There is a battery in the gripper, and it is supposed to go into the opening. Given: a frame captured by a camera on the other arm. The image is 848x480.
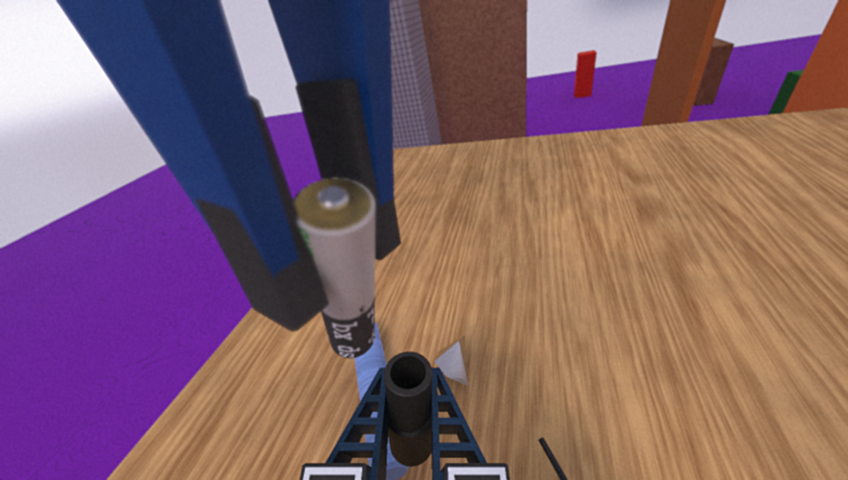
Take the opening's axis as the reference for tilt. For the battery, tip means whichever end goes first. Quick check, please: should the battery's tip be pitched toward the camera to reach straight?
Yes

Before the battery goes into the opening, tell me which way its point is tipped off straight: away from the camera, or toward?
Away

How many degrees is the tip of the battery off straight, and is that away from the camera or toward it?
16°, away from the camera

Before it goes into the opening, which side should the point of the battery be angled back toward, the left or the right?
It should be angled back toward the right.

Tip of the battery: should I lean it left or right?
Right.

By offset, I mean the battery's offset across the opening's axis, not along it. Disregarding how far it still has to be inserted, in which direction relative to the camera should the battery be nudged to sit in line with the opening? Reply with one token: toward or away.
away

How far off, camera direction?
5.9 mm too close to the camera.

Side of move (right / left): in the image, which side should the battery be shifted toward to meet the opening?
Right

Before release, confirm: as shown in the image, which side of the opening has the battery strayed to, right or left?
Left
